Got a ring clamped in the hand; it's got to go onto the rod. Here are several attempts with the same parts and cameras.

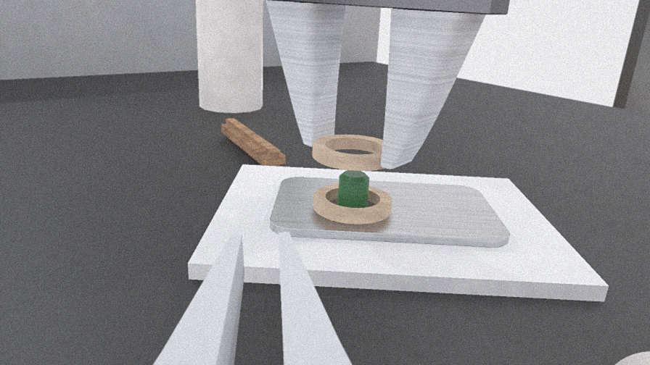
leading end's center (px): (353, 157)
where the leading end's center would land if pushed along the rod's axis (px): (352, 175)

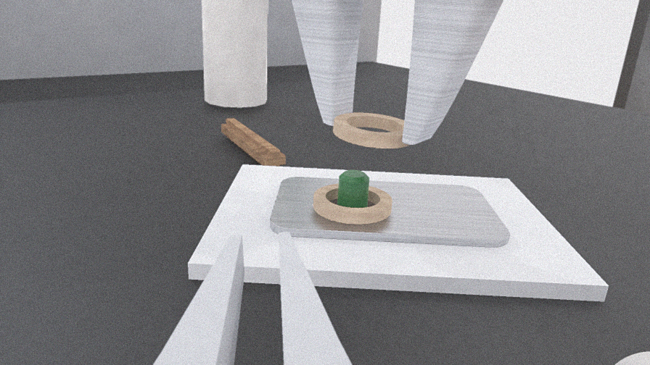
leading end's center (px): (372, 135)
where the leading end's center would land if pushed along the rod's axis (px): (369, 170)

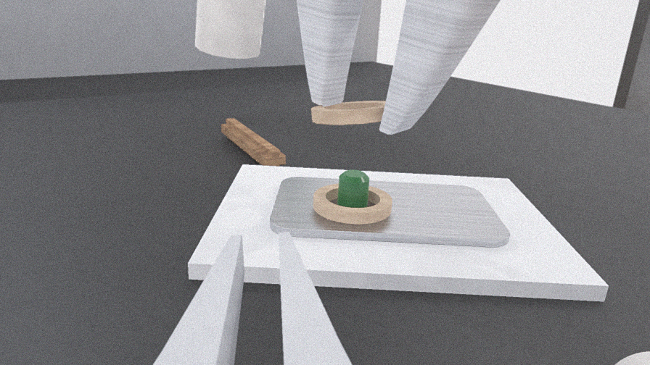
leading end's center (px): (354, 118)
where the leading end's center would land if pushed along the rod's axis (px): (350, 176)

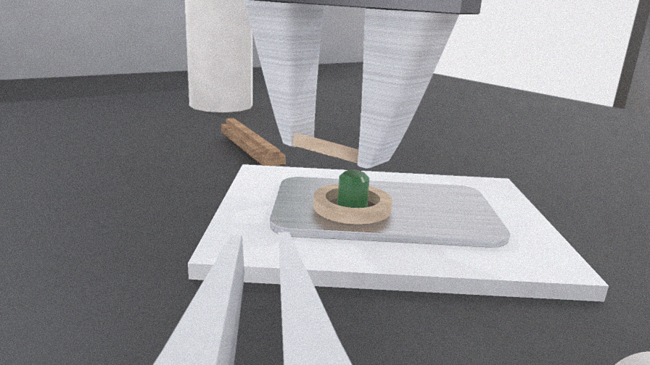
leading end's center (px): (331, 155)
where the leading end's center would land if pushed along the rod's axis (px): (330, 174)

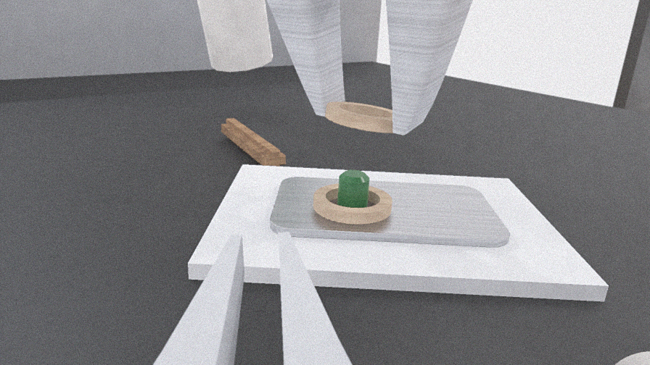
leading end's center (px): (365, 122)
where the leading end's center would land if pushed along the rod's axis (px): (361, 170)

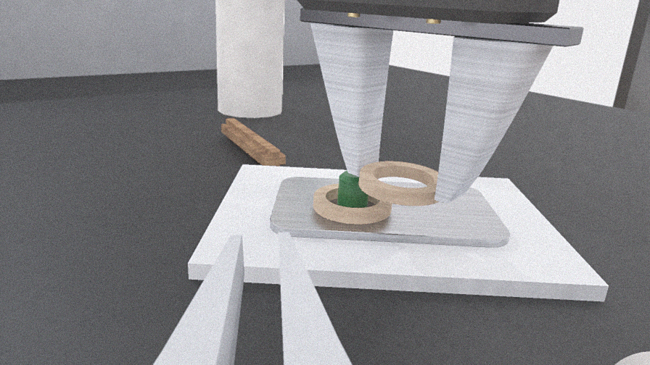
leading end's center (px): (401, 188)
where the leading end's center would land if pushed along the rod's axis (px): (401, 189)

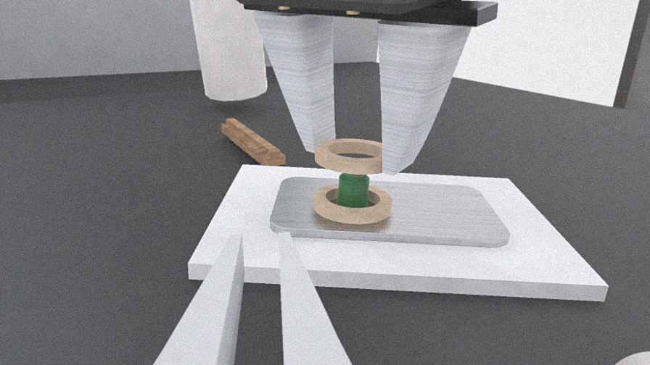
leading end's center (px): (355, 161)
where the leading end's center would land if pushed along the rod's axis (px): (354, 175)

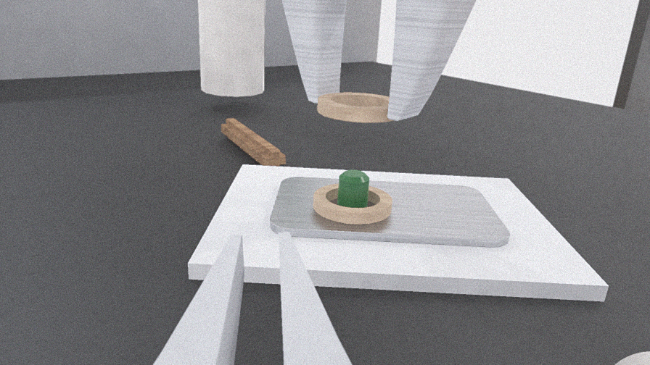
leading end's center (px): (359, 112)
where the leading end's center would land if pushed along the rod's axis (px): (354, 173)
